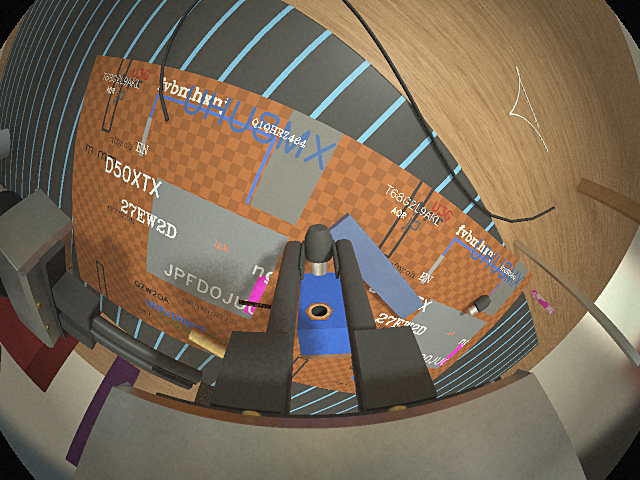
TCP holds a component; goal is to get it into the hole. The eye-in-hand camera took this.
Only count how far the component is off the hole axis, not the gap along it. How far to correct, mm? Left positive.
1.3 mm
